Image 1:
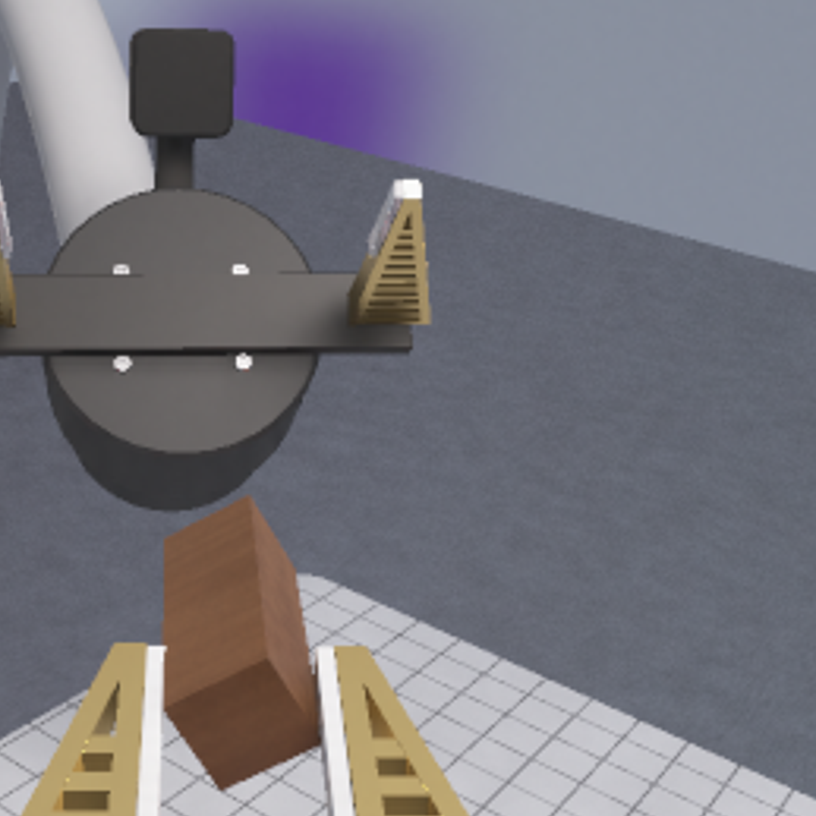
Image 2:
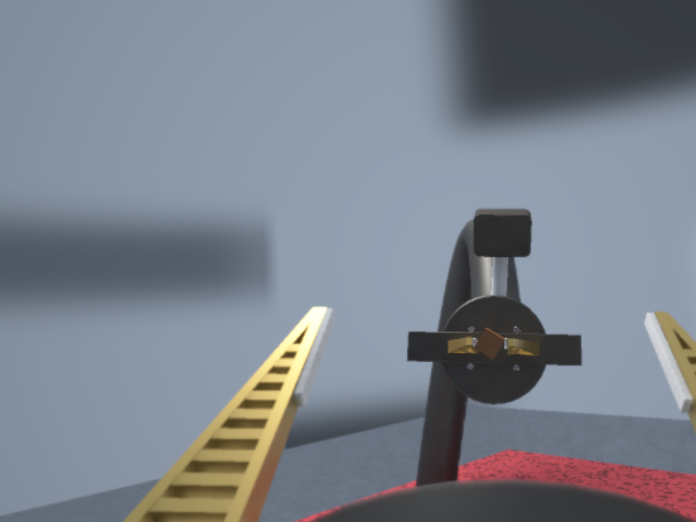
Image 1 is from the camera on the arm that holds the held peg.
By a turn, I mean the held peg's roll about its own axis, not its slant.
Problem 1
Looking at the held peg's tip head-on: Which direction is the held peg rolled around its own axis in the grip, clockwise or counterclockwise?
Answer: clockwise
